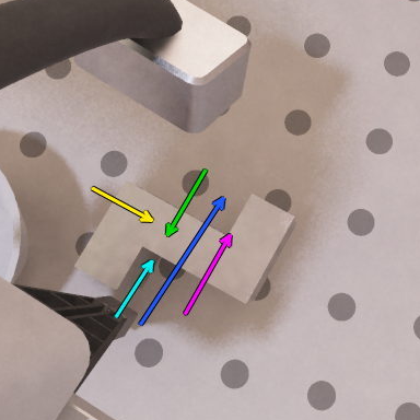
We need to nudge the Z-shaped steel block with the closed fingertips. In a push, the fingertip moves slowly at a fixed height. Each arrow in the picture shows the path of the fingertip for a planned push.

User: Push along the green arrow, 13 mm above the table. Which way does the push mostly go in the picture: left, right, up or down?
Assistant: down

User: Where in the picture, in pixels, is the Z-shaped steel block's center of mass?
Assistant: (193, 243)

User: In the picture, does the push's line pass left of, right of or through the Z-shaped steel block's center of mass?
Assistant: Left of it

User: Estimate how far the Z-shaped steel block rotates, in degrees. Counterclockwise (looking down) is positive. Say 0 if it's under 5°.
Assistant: 20
